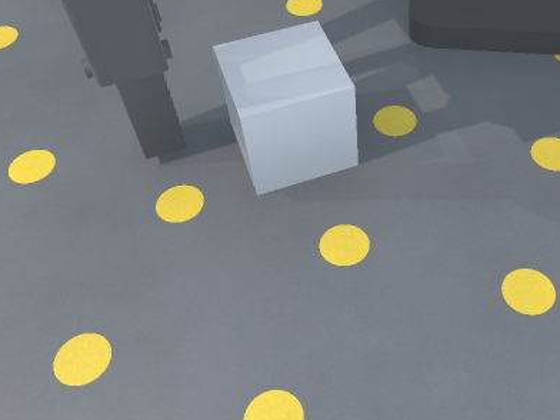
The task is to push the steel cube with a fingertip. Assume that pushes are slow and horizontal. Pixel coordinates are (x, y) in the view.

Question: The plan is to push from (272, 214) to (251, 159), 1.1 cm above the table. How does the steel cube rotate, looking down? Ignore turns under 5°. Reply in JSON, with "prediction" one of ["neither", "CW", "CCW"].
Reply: {"prediction": "CW"}
